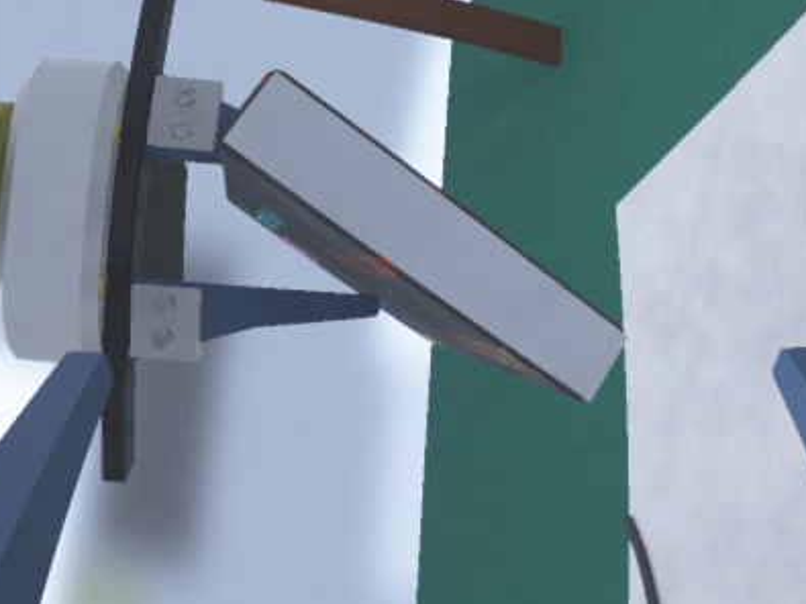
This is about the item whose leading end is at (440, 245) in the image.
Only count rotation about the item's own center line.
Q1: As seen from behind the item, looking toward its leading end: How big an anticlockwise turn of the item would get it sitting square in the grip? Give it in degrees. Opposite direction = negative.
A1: -31

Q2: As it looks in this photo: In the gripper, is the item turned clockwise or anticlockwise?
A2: clockwise

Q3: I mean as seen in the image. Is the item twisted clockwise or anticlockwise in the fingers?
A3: clockwise
